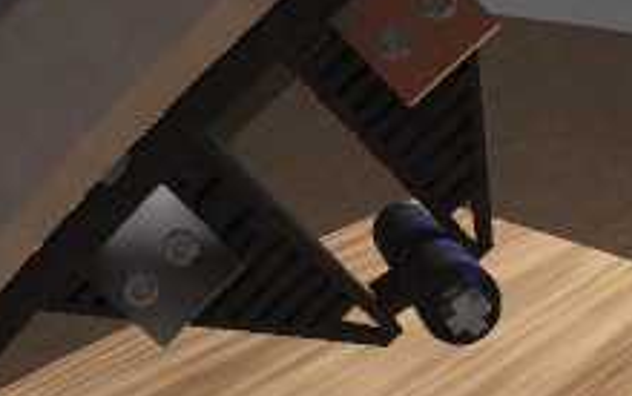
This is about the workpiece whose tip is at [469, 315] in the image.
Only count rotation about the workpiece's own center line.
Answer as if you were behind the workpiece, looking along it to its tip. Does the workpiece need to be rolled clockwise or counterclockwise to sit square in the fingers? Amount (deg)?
clockwise, 9 deg

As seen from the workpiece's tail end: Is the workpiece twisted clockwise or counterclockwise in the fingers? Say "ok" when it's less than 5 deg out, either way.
counterclockwise

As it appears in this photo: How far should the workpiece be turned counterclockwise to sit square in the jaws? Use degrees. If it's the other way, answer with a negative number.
9

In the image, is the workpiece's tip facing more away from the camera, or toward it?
toward
